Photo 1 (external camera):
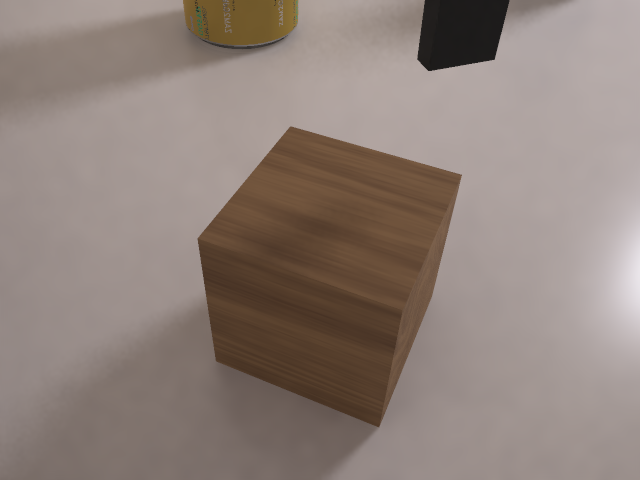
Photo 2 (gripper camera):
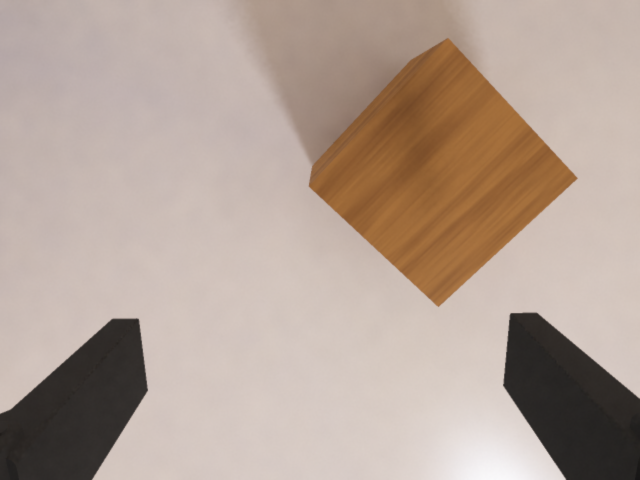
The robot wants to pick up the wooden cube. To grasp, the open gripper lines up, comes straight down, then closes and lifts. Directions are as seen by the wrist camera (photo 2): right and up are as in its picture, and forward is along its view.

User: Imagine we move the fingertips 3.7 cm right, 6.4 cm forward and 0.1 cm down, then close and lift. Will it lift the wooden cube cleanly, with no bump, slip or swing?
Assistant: No.

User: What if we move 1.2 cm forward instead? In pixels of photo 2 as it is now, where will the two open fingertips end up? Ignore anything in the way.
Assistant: (157, 346) and (491, 342)

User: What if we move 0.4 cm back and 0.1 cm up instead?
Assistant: (138, 357) and (511, 352)

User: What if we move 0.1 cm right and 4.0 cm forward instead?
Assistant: (185, 329) and (465, 325)

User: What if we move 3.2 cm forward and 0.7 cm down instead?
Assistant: (176, 352) and (471, 348)
